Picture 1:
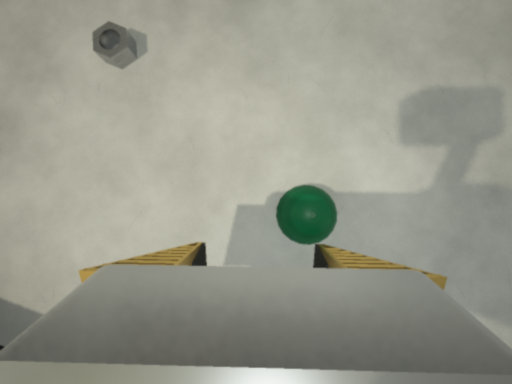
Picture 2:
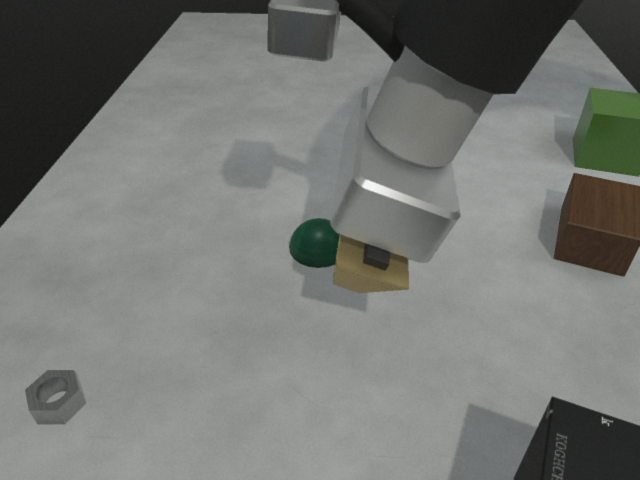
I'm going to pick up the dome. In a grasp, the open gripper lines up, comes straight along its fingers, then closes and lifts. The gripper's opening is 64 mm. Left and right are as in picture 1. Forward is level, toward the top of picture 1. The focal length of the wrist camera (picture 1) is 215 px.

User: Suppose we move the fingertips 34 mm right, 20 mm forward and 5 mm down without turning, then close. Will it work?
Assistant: No.
